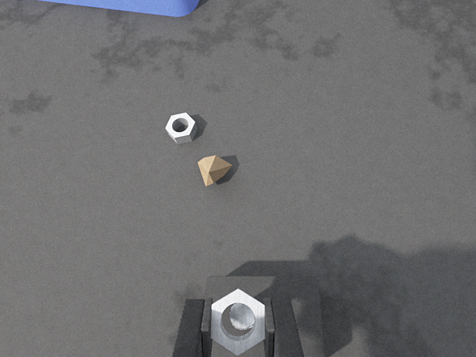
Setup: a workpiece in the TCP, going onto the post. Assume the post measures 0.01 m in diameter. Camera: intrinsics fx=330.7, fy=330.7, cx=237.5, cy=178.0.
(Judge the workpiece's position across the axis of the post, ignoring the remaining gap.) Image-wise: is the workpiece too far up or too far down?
Too far down
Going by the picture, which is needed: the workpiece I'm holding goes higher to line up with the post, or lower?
higher
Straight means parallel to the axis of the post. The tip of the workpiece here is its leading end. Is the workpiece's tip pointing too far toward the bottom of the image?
No
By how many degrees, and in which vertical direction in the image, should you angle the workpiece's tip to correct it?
6° down
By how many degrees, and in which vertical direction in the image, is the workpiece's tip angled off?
6° up
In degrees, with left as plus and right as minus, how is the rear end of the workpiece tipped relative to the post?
-5°
